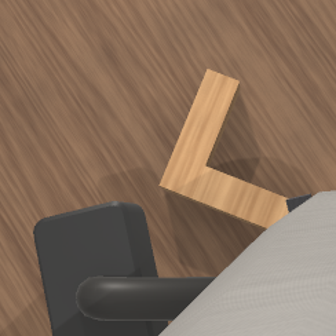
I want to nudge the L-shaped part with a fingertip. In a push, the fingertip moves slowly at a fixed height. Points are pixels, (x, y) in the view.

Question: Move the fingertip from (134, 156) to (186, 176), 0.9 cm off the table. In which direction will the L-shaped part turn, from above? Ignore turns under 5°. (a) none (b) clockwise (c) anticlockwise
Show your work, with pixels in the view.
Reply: In the view, it goes mostly right.
The center of mass is at (224, 168).
The push's line passes below the center of mass.
Pushing right, below the center of mass, turns it counterclockwise.
Answer: c
